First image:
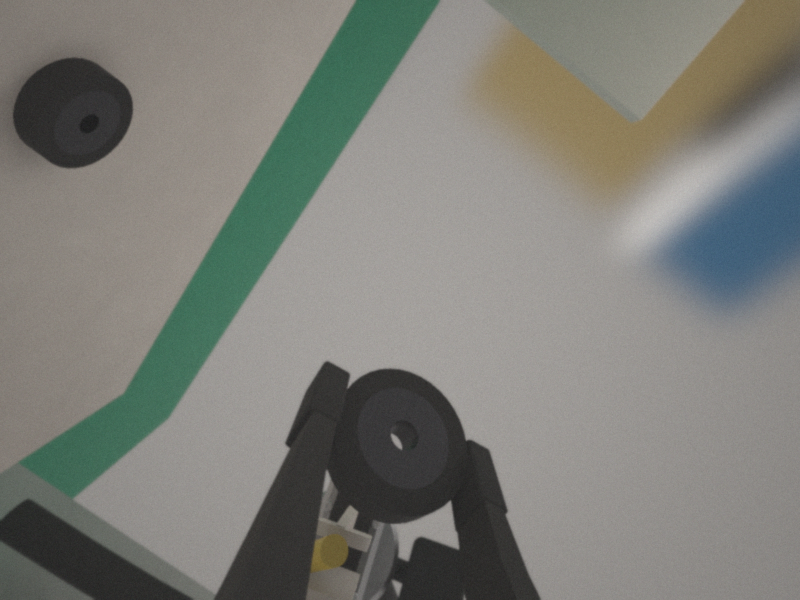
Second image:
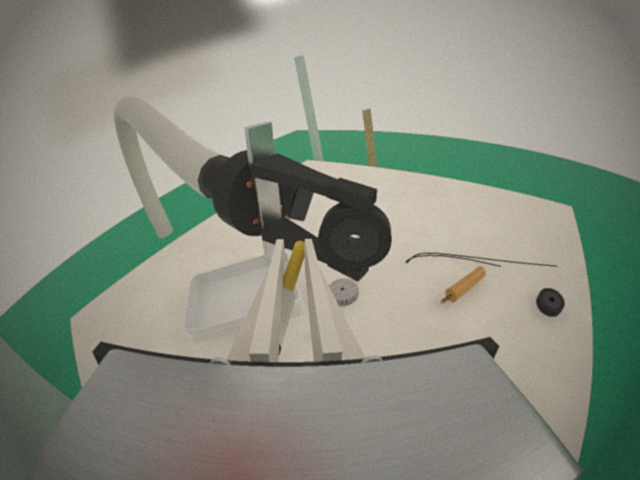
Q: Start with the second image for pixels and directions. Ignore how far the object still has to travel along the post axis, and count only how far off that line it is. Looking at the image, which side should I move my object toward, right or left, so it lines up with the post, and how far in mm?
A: Left, 32.2 mm
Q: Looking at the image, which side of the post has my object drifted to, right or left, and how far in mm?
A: Right, 32.2 mm
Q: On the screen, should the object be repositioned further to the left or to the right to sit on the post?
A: It should be repositioned further to the left.
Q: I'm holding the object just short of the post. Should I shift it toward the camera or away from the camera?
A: I should shift it away from the camera.
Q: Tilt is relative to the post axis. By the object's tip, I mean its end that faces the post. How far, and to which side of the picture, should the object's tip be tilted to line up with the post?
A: 2° to the right
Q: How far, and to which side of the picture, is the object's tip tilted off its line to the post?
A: 2° to the left
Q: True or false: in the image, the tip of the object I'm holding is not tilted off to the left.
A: False
